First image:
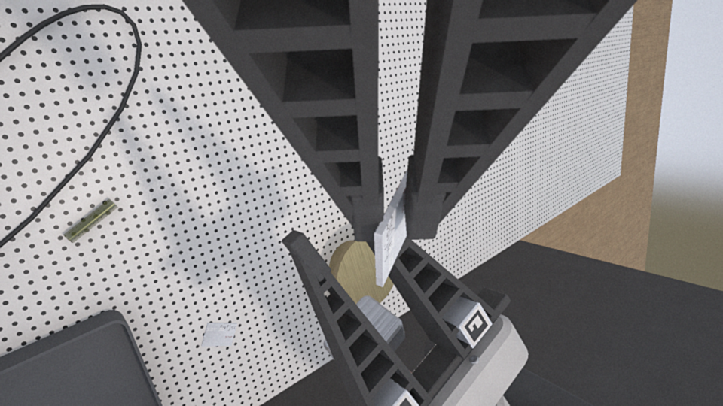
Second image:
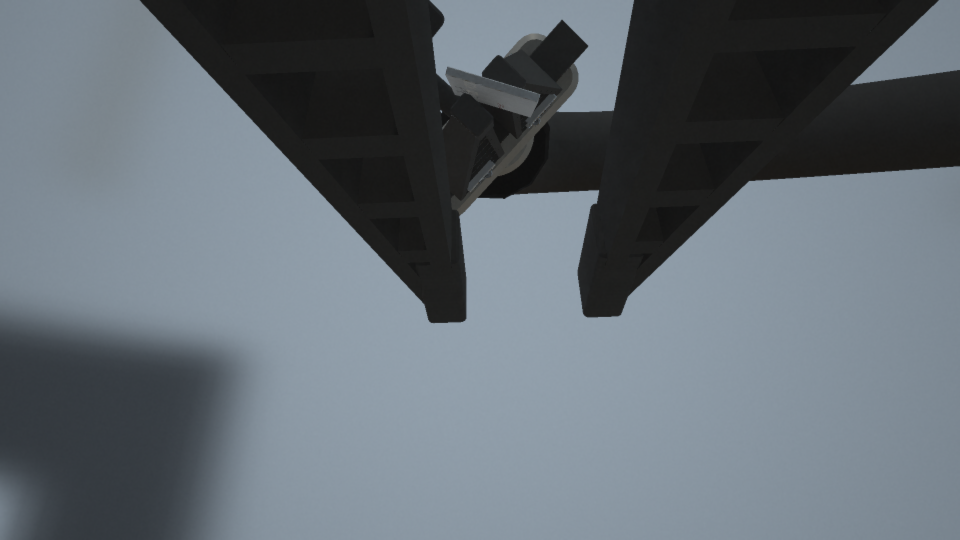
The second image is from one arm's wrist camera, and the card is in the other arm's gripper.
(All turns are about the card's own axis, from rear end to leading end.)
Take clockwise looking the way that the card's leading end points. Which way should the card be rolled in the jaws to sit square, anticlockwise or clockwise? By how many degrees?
Anticlockwise, 26 deg
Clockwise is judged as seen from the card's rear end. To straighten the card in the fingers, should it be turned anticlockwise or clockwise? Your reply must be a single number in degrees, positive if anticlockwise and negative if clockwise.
26
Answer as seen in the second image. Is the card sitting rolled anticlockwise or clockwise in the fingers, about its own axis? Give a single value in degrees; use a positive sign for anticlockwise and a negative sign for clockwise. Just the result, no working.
26
